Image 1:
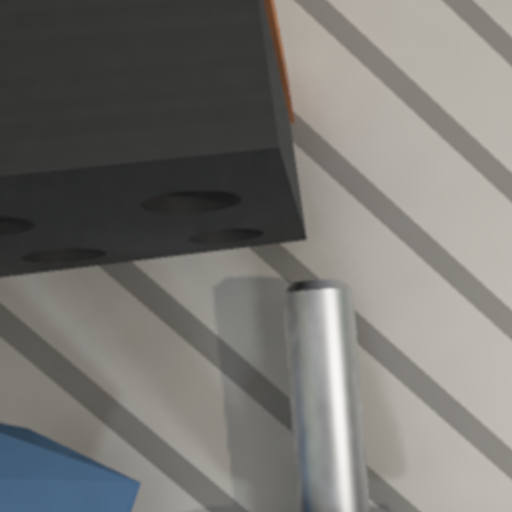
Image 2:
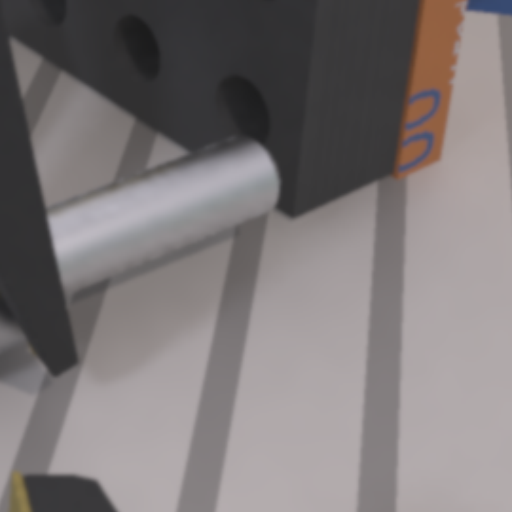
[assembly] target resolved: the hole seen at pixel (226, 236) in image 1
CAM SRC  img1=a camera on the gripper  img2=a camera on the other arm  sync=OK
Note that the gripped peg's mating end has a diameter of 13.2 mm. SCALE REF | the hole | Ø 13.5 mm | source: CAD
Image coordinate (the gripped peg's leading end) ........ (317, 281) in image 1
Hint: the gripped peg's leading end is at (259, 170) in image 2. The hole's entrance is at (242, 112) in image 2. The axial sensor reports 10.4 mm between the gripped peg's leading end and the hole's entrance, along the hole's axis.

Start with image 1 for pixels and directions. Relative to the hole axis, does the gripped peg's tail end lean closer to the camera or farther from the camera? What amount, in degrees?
2° farther
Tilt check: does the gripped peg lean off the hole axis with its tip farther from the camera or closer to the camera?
Closer
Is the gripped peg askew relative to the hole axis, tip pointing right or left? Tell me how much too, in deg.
4° right
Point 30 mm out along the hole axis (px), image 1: (249, 397)
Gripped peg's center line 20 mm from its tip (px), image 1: (325, 387)
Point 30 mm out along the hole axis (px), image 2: (106, 166)
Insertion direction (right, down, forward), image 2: [0.82, -0.27, 0.49]
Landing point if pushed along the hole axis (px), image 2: (305, 150)
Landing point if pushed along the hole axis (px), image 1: (309, 226)
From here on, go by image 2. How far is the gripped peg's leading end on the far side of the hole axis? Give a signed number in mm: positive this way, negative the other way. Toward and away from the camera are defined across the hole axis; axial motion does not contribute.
-11.3
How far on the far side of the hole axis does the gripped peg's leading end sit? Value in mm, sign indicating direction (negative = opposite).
-11.3
